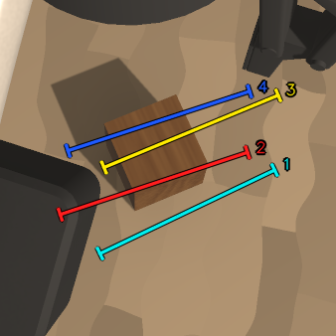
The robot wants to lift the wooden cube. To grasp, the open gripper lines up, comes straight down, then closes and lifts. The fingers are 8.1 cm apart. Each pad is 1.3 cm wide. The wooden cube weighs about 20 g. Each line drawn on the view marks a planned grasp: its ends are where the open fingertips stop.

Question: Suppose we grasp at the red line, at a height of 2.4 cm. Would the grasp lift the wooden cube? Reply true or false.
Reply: true
